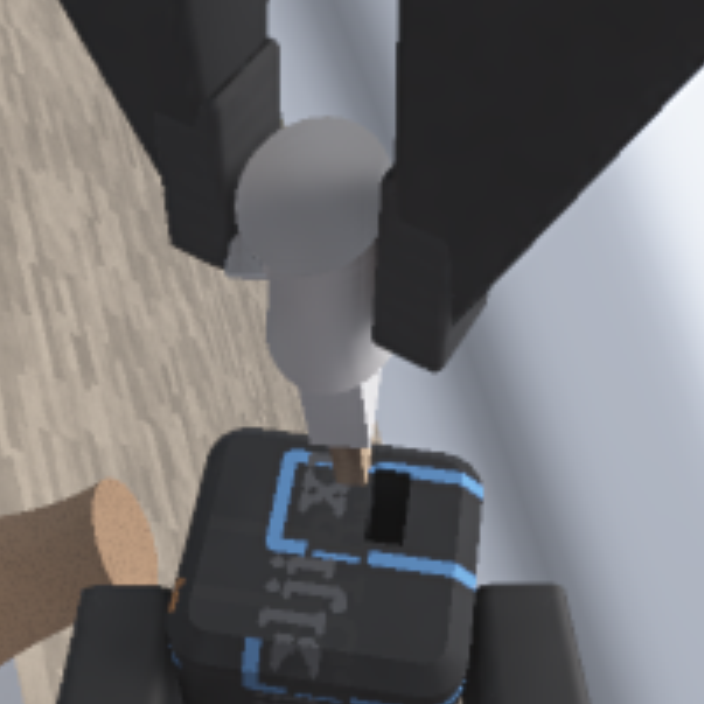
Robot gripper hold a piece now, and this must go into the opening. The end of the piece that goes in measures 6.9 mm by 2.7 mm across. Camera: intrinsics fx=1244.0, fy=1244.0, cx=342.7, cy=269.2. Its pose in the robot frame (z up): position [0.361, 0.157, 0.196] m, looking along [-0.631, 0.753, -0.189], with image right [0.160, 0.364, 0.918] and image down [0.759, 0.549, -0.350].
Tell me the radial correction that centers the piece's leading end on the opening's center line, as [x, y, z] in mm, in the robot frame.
[2.2, 1.1, 2.6]
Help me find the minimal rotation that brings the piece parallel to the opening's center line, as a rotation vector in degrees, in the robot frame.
[-6, -1, -3]
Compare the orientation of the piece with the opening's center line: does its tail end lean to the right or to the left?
left
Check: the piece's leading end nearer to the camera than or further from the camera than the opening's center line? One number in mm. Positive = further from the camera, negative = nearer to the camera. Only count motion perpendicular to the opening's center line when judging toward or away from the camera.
+1.5
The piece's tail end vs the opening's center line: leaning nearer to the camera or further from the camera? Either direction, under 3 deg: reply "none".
nearer
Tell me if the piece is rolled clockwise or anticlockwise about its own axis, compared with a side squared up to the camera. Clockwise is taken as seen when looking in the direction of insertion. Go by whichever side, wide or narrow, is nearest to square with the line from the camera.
clockwise
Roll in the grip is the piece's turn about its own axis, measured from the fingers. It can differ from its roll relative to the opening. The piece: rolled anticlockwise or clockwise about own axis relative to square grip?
anticlockwise
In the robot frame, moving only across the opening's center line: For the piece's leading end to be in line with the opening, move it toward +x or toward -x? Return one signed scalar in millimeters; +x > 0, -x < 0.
+2.2
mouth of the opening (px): [388, 505]
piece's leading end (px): [356, 452]
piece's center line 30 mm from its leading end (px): [325, 258]
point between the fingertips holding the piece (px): [325, 273]
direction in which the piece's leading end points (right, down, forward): [0.08, 0.58, 0.81]
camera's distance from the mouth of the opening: 12.0 cm
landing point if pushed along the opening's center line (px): [354, 489]
